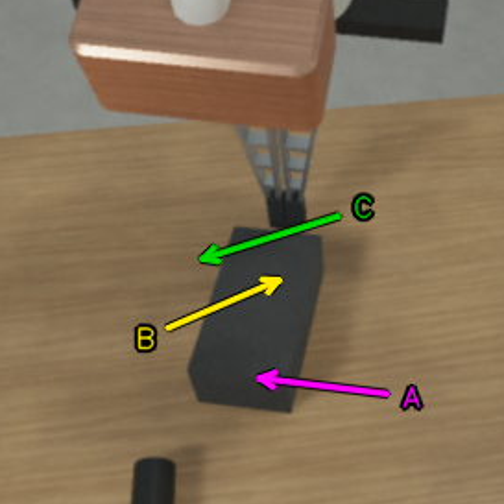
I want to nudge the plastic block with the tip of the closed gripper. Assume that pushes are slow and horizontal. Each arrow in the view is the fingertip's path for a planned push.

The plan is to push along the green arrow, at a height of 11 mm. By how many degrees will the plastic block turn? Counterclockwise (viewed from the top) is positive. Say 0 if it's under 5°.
21
